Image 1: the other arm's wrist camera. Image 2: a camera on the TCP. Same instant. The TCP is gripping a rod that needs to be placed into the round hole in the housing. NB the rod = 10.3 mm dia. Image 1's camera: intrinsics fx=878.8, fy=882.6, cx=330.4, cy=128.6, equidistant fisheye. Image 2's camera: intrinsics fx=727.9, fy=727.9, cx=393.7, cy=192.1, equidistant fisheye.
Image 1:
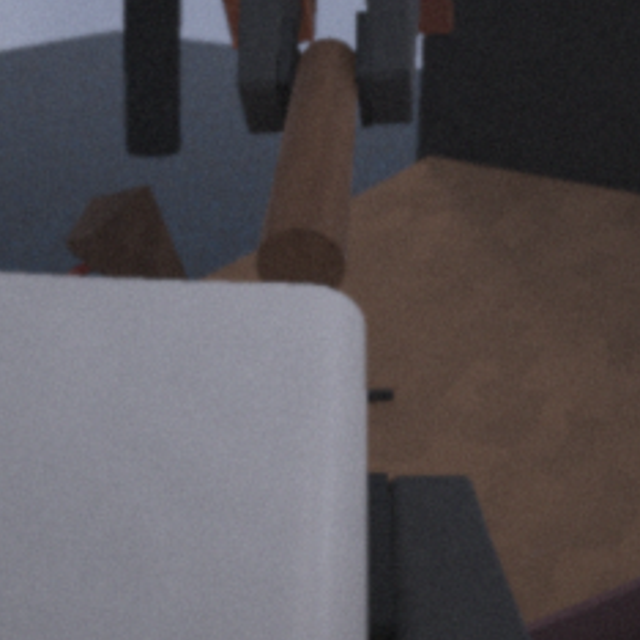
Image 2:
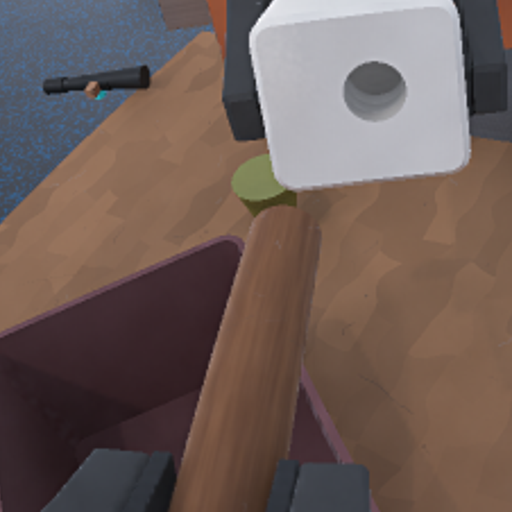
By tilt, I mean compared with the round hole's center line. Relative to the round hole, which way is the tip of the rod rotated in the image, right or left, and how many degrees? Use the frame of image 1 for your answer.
Left, 3 degrees

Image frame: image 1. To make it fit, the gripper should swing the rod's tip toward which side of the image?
Right

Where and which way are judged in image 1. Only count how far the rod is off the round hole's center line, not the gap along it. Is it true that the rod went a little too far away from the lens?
Yes

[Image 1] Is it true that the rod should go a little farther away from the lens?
No

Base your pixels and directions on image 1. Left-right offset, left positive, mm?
-15 mm

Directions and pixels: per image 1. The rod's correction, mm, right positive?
-15 mm
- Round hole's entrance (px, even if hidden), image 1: (117, 400)
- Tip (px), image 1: (300, 265)
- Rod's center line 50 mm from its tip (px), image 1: (327, 80)
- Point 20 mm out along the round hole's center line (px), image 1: (157, 246)
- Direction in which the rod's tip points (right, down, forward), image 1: [-0.06, 0.47, -0.88]
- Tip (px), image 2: (286, 236)
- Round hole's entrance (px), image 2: (374, 92)
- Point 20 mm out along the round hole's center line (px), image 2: (373, 135)
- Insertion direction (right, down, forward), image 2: [-0.01, -0.44, 0.90]
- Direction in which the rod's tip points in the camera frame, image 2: [0.01, -0.51, 0.86]
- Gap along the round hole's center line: 29 mm
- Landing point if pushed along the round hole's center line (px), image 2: (305, 155)
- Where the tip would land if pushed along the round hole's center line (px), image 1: (285, 478)
